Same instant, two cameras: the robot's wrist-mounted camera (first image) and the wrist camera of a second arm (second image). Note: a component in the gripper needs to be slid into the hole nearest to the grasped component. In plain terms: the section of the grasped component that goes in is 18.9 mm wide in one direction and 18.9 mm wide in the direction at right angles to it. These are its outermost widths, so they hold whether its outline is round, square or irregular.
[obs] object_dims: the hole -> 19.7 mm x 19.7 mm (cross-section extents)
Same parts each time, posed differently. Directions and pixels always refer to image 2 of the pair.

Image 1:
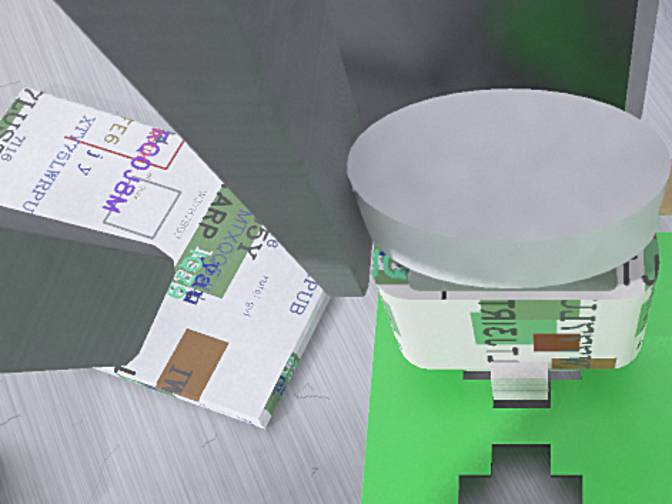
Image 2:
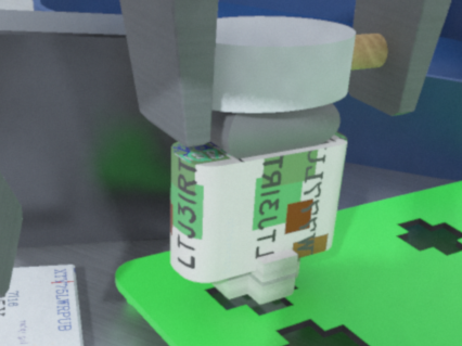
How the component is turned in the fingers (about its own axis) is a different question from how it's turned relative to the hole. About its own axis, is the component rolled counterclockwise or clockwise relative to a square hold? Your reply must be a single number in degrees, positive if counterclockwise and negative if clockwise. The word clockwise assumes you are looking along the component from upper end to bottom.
0
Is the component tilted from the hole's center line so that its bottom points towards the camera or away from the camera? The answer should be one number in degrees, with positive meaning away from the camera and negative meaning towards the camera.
0

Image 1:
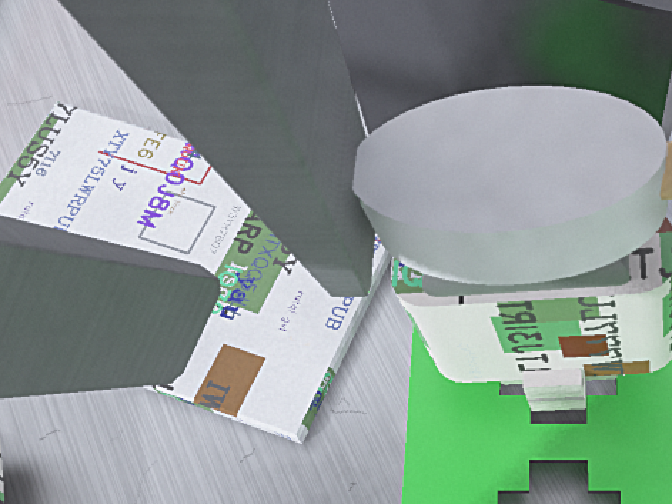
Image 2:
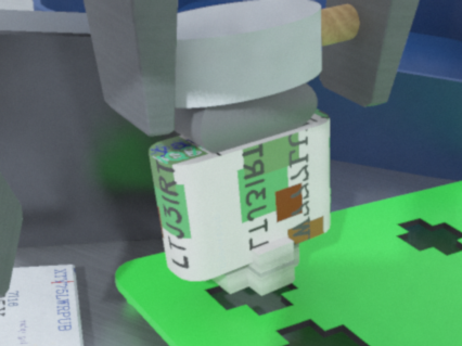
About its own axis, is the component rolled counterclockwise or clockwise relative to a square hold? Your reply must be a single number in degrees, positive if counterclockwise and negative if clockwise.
0
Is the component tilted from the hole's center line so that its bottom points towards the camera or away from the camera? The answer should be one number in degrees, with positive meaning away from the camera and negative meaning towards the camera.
2

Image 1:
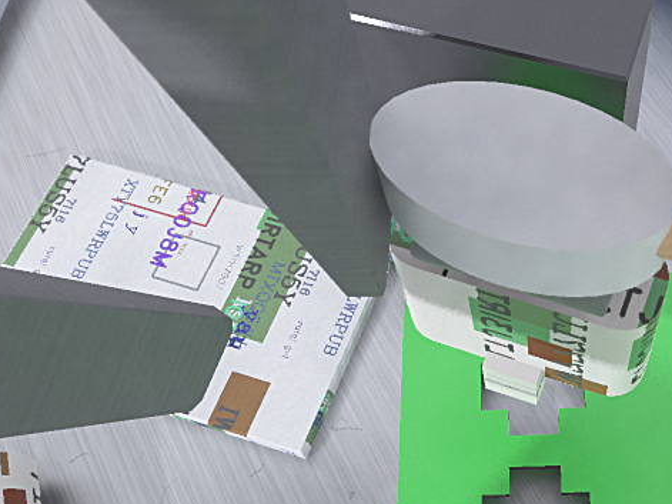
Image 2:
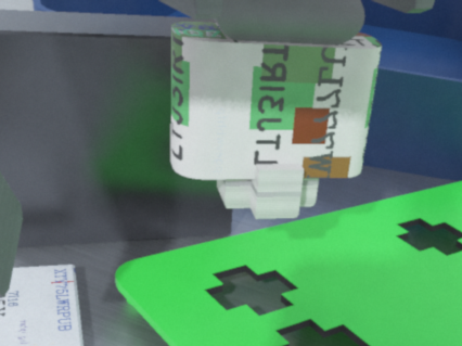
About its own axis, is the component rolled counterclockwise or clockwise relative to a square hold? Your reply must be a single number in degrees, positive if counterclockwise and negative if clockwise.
-19
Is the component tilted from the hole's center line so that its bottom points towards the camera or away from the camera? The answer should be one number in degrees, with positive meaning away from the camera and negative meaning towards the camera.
0

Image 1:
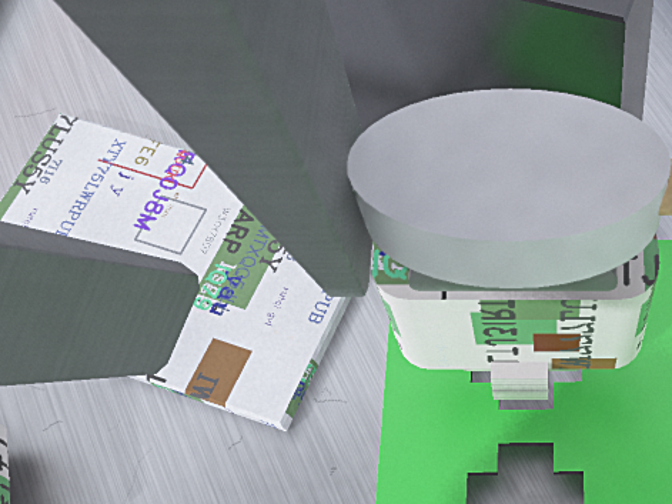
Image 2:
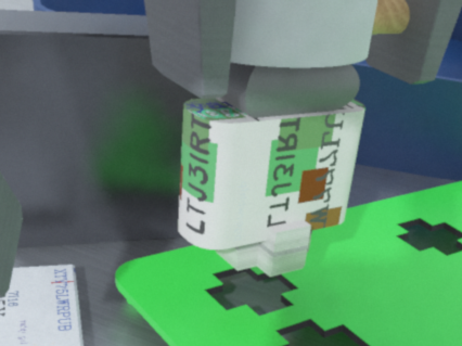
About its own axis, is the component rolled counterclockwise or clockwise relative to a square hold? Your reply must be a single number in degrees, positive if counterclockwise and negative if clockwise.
0
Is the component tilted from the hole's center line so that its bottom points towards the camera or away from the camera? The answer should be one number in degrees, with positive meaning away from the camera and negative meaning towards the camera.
-1
